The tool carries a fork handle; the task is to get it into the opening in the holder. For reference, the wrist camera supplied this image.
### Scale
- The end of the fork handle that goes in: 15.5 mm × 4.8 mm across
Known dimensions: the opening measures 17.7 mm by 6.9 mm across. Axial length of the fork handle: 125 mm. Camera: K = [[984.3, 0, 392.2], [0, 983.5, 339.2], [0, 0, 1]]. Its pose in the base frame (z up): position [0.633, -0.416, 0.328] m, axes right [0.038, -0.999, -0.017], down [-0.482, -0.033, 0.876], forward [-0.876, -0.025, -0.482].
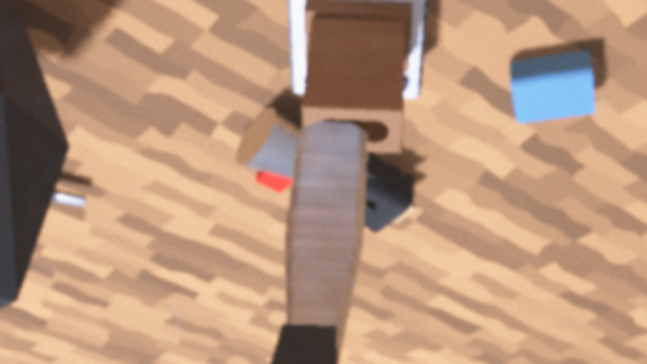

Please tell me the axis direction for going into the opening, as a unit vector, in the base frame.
[-0.17, 0.00, -0.99]
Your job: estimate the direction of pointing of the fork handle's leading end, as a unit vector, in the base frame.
[-0.32, 0.00, -0.95]
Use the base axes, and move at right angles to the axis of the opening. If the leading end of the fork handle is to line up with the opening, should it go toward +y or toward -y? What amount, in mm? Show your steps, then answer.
Move to the right ≈ 4.5 mm, along [-0.05, -1.00, 0.01]
Move away from the viewer ≈ 9.7 mm, along [-0.98, 0.05, 0.17]
y: 4.5 × -1.0 + 9.7 × 0.05 = -4.0 mm
Final answer: -y, 4.0 mm
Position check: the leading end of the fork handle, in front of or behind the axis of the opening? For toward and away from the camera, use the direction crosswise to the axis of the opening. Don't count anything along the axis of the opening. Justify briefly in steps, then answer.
Leading end at (333, 127), opening at (352, 130)
Gap along the axis ≈ 10.9 mm
Pushed straight in, it lands at (336, 97)
Its miss has a component of 32.5 px toward the viewer
Scale that way ≈ 3.34 px/mm
Offset = 32.5 / 3.34 = 9.7 mm
Final answer: in front
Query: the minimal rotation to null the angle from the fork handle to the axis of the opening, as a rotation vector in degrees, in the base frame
[0, -9, 0]
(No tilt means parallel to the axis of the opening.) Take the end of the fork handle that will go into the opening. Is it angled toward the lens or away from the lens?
Away from the lens
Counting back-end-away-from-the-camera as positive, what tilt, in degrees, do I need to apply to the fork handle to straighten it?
9 degrees
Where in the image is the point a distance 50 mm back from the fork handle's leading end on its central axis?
(321, 263)
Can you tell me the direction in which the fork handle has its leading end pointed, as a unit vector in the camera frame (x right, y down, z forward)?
[0.00, -0.68, 0.74]
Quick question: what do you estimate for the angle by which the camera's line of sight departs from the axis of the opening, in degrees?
40°
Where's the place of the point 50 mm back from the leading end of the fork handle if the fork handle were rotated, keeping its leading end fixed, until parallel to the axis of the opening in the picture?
(321, 292)
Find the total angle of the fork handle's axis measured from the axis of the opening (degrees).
9°
